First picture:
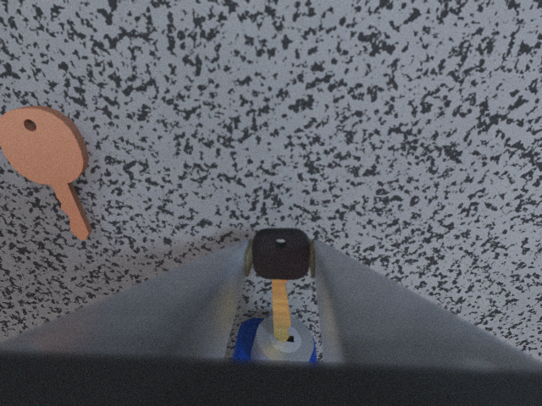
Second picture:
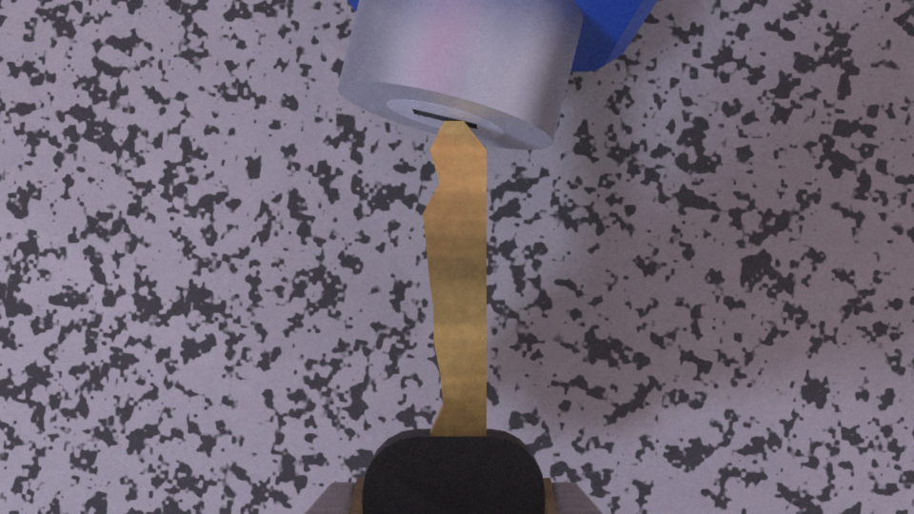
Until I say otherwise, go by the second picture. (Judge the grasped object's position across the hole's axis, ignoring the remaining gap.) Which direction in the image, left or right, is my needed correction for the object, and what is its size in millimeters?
Left, 1 mm
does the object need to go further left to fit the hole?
yes
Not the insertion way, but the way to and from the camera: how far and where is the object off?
1 mm too close to the camera
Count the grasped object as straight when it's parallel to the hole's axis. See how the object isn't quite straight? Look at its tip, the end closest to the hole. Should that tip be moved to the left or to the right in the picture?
Right
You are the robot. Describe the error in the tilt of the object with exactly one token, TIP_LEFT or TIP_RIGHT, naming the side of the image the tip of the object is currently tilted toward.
TIP_LEFT
